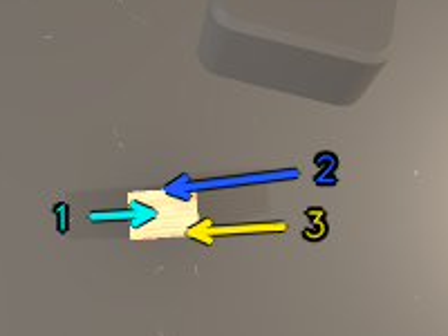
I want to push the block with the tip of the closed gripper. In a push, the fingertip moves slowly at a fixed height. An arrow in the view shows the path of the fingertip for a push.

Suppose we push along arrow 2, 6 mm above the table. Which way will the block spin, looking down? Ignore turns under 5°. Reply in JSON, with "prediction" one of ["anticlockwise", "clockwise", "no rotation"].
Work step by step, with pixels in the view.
The push goes from (295, 173) to (168, 189).
In the view, it goes mostly left.
The center of mass is at (162, 213).
The push's line passes above the center of mass.
Pushing left, above the center of mass, turns it counterclockwise.
Answer: {"prediction": "anticlockwise"}
